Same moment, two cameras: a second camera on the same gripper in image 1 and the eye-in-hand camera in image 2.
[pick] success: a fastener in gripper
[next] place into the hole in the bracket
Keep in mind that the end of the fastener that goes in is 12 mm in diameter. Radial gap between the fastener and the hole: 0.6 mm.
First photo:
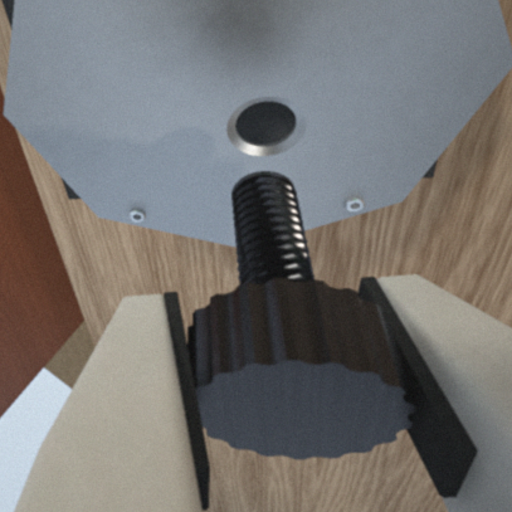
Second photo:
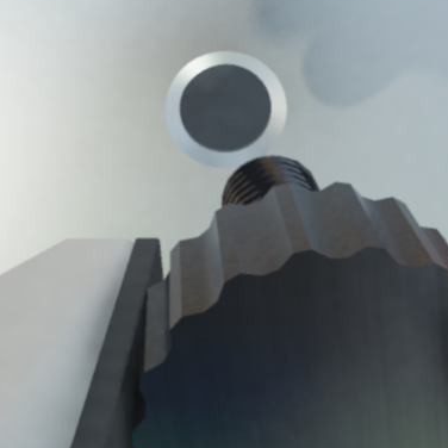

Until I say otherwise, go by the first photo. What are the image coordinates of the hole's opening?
(266, 127)

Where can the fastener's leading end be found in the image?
(262, 191)

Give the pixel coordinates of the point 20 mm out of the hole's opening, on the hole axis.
(277, 190)

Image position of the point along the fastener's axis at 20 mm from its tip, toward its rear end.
(276, 279)

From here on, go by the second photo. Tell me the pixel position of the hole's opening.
(226, 111)

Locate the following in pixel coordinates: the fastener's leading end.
(269, 199)

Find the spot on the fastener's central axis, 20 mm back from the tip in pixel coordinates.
(292, 280)

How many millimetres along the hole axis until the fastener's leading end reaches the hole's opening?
24.1 mm

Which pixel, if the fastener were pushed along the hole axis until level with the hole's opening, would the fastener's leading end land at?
(251, 135)

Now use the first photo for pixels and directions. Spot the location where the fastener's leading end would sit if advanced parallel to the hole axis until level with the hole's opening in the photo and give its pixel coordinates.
(251, 114)

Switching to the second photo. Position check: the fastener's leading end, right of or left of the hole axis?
Right

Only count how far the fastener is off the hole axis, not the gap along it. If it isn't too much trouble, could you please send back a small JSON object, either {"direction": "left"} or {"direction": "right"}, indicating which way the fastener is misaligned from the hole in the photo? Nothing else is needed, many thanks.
{"direction": "right"}

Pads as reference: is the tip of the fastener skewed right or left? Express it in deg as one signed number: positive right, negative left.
-8.4

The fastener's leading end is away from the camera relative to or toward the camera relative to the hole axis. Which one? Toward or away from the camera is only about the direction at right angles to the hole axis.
Away

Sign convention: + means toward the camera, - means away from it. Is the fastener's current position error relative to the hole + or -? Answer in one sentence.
The error is -.
